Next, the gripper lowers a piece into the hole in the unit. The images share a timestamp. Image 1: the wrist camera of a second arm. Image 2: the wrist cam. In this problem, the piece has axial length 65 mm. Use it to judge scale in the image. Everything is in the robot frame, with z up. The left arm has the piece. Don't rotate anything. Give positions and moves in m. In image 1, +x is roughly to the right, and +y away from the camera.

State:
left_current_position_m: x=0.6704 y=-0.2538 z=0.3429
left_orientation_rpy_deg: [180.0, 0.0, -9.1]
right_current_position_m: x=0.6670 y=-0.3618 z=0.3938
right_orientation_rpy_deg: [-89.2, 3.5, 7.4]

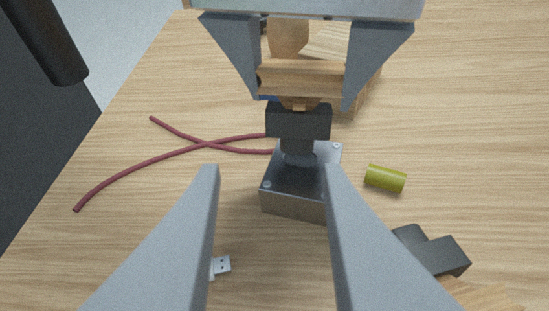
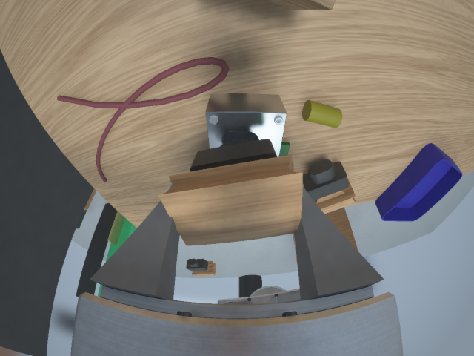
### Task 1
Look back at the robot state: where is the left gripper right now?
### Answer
x=0.6704 y=-0.2538 z=0.3429

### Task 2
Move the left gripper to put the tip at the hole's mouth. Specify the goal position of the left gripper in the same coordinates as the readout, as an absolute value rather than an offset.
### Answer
x=0.6733 y=-0.2532 z=0.3331
